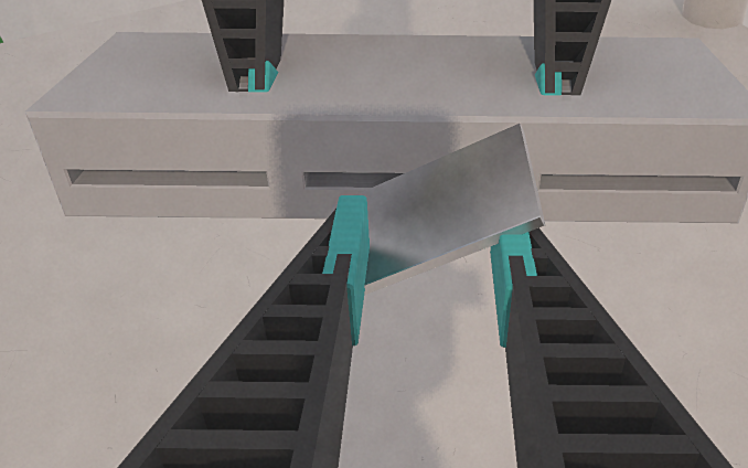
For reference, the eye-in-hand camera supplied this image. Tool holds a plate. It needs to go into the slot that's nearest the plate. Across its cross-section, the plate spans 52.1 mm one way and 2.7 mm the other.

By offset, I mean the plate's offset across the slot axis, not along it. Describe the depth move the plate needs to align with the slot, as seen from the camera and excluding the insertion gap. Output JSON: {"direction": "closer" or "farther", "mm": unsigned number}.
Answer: {"direction": "farther", "mm": 12.0}
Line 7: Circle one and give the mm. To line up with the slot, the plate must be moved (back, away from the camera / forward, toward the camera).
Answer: Back, away from the camera, 12.0 mm
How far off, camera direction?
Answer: 12.0 mm too close to the camera.
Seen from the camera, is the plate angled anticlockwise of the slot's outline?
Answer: Yes
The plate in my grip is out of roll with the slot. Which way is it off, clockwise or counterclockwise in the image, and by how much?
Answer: Counterclockwise, by 28°.
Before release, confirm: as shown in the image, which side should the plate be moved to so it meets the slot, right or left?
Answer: Left
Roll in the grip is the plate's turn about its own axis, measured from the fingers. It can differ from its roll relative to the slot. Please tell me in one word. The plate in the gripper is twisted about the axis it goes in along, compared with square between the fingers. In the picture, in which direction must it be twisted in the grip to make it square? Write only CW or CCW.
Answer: CW
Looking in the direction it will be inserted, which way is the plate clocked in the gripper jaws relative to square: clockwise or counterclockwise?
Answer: Counterclockwise
